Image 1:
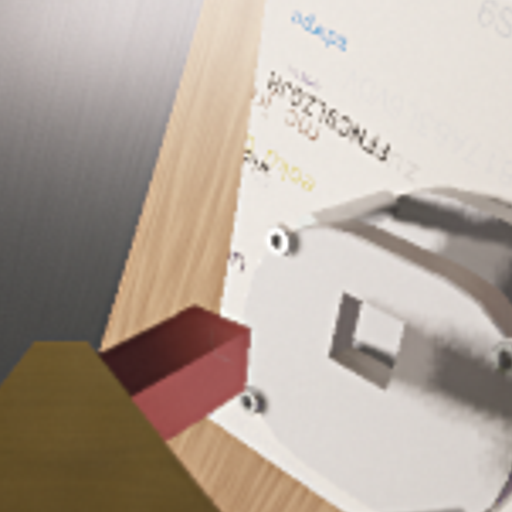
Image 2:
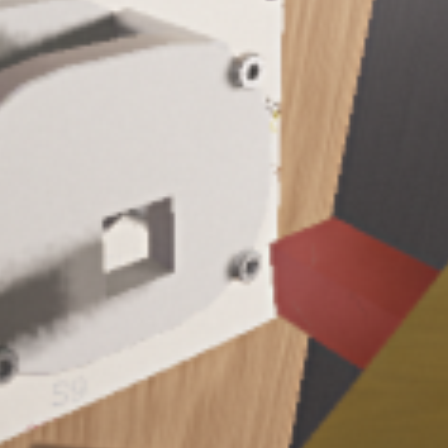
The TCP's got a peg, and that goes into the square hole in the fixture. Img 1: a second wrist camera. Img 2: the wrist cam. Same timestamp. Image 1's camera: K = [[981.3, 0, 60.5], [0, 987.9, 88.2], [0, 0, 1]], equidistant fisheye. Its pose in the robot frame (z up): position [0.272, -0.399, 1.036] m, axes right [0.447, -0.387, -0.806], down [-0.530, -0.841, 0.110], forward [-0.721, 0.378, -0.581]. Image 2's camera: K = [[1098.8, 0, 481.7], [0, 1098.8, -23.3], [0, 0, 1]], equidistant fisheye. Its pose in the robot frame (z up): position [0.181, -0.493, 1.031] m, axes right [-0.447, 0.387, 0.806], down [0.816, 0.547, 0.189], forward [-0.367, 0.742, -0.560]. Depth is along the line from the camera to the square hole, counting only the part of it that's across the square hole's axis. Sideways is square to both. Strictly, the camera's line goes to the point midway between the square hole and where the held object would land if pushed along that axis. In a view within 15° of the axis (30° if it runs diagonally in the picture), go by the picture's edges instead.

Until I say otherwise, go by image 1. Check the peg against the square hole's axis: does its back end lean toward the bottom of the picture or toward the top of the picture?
Down
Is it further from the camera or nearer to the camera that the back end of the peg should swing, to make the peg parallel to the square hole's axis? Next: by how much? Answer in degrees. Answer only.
Further, 4 deg
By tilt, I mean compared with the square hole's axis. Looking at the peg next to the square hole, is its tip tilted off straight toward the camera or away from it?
Its tip is tilted off away from the camera.
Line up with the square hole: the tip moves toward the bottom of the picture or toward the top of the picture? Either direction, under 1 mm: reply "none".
Down
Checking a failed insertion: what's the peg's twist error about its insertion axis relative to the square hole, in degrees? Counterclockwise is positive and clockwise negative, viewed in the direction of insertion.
4°
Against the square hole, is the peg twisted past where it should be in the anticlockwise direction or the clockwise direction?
anticlockwise
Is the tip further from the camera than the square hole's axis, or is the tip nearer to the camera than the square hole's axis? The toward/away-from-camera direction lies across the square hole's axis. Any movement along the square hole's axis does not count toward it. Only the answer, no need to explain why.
Further
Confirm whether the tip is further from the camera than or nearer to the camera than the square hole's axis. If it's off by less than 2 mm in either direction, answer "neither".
Further
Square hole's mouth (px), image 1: x=364, y=341
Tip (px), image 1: x=220, y=347
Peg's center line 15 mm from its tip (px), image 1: x=145, y=390
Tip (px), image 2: x=304, y=265
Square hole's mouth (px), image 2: x=140, y=246
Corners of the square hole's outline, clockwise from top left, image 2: x=102, y=218, x=173, y=194, x=175, y=272, x=107, y=299
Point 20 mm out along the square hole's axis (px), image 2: x=249, y=308
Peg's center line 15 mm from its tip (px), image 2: x=387, y=313
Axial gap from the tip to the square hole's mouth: 18 mm
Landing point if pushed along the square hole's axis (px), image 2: x=207, y=216
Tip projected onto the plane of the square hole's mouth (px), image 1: x=305, y=313
